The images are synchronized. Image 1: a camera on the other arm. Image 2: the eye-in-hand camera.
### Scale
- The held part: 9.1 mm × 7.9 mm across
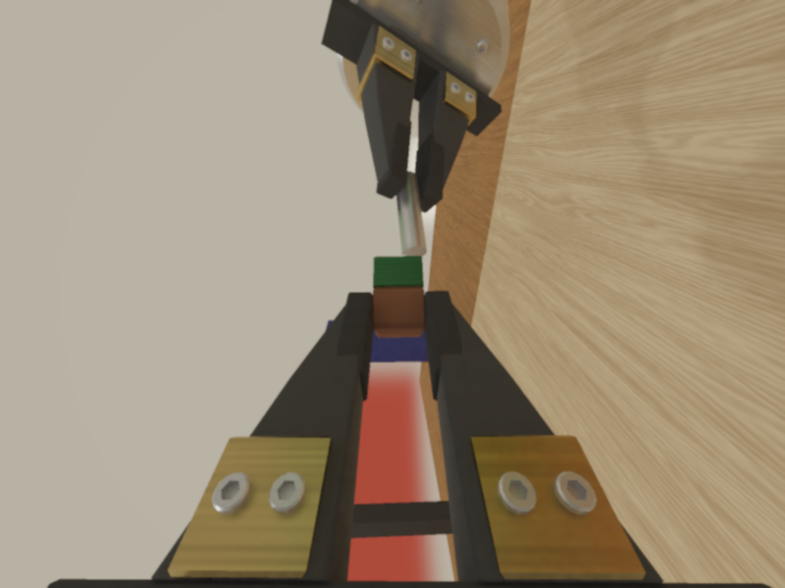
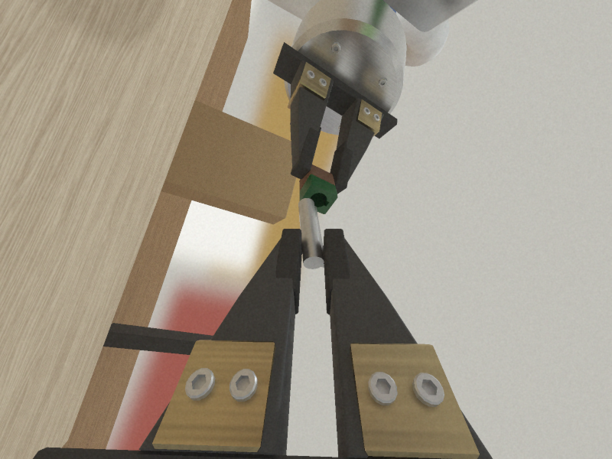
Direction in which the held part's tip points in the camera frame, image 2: [-0.08, -0.71, 0.70]
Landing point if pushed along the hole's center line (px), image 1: [416, 267]

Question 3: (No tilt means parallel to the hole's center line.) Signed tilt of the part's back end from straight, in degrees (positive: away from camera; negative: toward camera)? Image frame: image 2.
+3°

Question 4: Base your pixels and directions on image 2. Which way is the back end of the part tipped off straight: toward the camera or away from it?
The back end is tipped away from the camera.

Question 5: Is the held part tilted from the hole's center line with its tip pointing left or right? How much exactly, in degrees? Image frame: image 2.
3 degrees left
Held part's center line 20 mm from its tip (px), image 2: [309, 233]
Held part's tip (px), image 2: [306, 204]
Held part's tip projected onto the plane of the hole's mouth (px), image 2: [305, 197]
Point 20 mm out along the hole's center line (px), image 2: [321, 225]

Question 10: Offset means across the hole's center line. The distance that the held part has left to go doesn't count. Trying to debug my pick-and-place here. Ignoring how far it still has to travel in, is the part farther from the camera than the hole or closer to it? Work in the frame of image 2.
Closer
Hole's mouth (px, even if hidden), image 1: [398, 265]
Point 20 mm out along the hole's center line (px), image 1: [397, 218]
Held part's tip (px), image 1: [416, 252]
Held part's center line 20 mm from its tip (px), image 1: [410, 208]
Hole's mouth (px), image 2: [318, 200]
